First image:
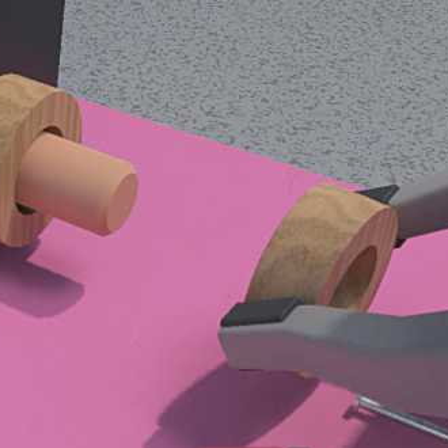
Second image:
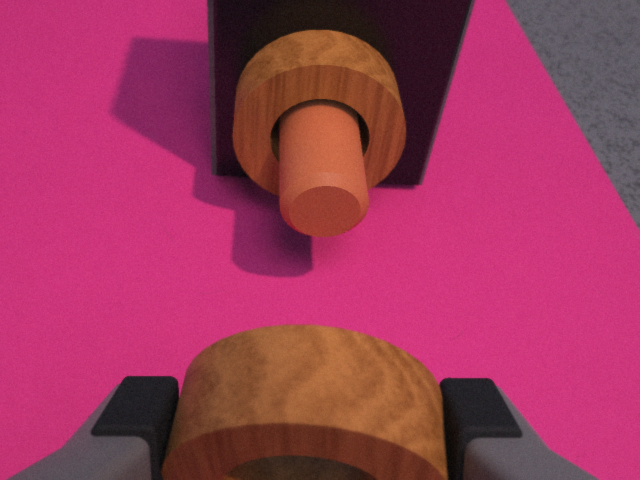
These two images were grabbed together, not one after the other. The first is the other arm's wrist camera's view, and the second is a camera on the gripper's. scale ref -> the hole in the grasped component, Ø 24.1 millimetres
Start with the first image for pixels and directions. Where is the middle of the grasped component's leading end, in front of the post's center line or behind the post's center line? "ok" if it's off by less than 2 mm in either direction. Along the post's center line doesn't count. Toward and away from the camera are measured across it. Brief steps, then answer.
The first image: leading end at [289, 267], post at [122, 202]
The second image: leading end at [312, 399], post at [324, 212]
Let g be the gap along the axis, d the offset away from the first image's camera, and s the offset downward in the first image
s ≈ 0.2 mm
In the first image it looks 41.3 mm out along the axis: 0.93 g + 0.37 d = 41.3
In the second image it looks -4.2 mm across the axis (right is positive): 0.74 d - 0.67 s = -4.2
Solving: g = 46.6 mm, d = -5.5 mm
Answer: In front
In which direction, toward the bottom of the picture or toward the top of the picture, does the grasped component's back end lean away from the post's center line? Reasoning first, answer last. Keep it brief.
Leading end at [289, 267]
10 mm back along its center line: [328, 285]
If it were straight, that would be at [330, 283]
The difference has a component of 2.7 px toward the bottom of the picture
At about 4.49 px/mm, that's 2.7 / 4.49 = 0.6 mm
Its back end leans asin(0.6 / 10) = 3° that way, so its leading end points toward the top of the picture
Answer: Down
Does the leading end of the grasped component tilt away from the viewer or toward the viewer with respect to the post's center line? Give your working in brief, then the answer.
If it were straight, the grasped component would be seen about 77° from end-on
It's seen about 72° from end-on
Its back end leans 77 - 72 = 5° toward the viewer, so its leading end points away from the viewer
Answer: Away
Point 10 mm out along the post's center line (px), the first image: [158, 216]
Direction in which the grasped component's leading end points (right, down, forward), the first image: [-0.76, -0.45, 0.46]
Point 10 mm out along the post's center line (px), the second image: [327, 246]
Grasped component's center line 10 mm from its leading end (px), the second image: [307, 458]
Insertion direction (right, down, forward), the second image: [-0.05, -0.73, 0.68]
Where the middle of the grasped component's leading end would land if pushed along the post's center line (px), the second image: [304, 202]
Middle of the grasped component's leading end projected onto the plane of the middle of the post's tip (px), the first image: [115, 200]
